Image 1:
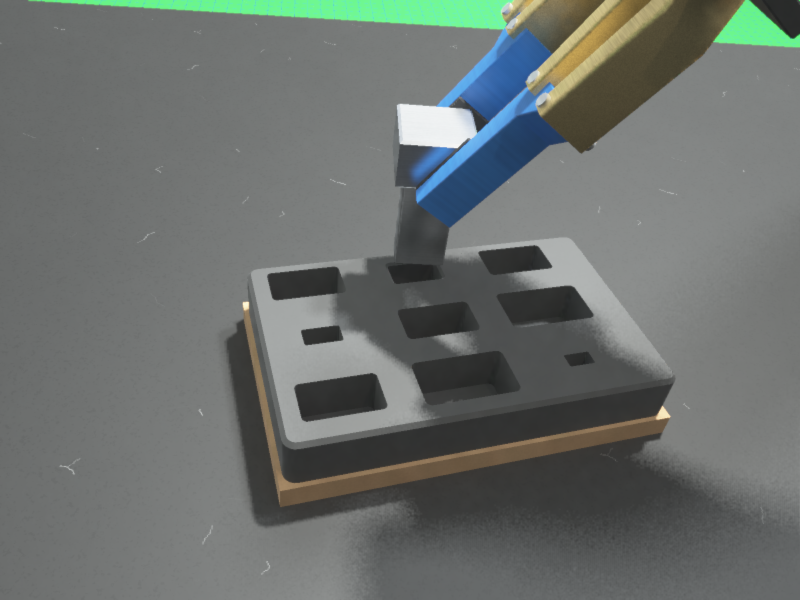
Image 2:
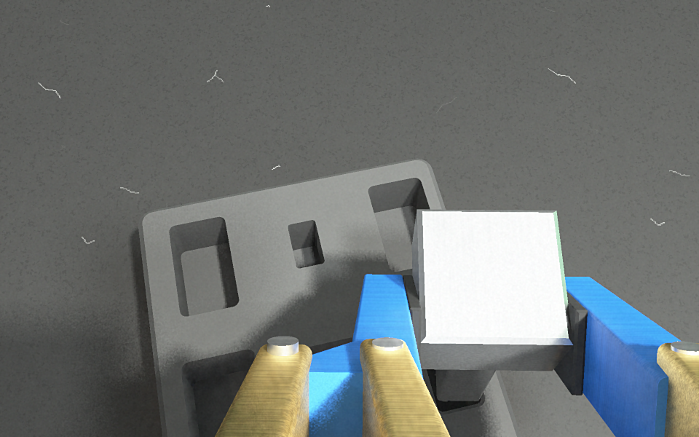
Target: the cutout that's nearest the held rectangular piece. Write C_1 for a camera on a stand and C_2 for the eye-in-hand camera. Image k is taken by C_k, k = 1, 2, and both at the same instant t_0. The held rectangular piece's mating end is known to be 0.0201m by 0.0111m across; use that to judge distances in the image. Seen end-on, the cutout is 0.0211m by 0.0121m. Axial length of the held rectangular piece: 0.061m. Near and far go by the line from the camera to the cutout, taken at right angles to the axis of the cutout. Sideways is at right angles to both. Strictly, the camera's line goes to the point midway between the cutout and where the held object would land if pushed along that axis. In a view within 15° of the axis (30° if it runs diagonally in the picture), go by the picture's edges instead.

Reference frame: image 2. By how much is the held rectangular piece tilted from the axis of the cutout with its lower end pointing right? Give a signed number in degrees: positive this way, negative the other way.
+1

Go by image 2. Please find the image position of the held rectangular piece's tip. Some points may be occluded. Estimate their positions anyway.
(456, 363)

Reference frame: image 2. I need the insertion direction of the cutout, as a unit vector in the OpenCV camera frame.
[0.00, 0.46, 0.89]

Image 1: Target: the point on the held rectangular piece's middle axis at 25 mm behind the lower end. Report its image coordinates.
(425, 207)

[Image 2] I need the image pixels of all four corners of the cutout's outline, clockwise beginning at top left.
(418, 337), (459, 328), (482, 401), (439, 411)

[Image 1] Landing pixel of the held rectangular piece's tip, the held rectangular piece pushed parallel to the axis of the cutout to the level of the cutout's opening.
(416, 269)

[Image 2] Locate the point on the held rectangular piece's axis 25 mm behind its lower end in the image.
(468, 333)

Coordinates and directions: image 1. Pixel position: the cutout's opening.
(415, 270)

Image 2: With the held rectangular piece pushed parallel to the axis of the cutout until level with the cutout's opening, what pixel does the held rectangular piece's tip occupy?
(453, 370)

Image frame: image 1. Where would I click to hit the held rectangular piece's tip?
(417, 257)

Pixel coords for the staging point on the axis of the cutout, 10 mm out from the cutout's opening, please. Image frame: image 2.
(454, 358)

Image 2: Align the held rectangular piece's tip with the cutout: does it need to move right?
No

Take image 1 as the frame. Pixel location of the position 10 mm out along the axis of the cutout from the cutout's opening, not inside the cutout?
(417, 251)

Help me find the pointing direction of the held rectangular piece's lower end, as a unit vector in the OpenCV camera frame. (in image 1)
[-0.10, 0.74, 0.67]

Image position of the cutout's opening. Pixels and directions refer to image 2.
(449, 369)

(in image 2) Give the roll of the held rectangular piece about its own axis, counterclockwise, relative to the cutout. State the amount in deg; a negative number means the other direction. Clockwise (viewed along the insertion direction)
-14

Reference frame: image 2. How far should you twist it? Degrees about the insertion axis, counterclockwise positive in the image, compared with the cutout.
+14

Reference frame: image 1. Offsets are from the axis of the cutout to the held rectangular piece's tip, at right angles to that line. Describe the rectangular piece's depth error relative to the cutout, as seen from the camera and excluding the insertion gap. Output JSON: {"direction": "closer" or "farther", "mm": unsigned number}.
{"direction": "farther", "mm": 0.9}

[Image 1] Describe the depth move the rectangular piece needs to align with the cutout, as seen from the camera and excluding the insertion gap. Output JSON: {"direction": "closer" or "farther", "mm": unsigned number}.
{"direction": "closer", "mm": 0.9}
